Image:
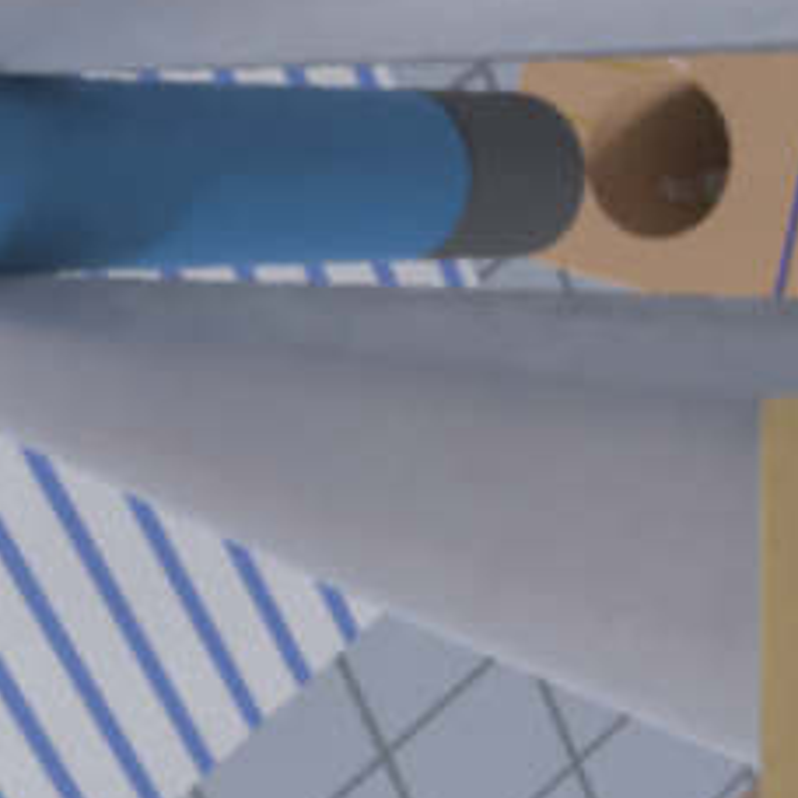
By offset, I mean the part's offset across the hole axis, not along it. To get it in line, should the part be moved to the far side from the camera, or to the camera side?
To the camera side, 1.0 mm.
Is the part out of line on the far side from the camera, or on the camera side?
On the far side from the camera, 1.0 mm.
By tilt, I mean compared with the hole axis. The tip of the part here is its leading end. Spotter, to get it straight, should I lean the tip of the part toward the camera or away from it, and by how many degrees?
Toward the camera, 2°
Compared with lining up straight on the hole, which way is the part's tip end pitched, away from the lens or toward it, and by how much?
Away from the lens, 2°
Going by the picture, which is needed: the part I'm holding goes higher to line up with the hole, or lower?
higher
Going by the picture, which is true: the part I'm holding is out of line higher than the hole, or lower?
lower
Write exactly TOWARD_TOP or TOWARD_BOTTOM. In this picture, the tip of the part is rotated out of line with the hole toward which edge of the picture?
TOWARD_TOP
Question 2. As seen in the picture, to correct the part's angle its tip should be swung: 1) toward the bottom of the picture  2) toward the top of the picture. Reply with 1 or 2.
1
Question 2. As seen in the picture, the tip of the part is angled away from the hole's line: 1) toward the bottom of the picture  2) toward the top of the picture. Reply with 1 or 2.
2
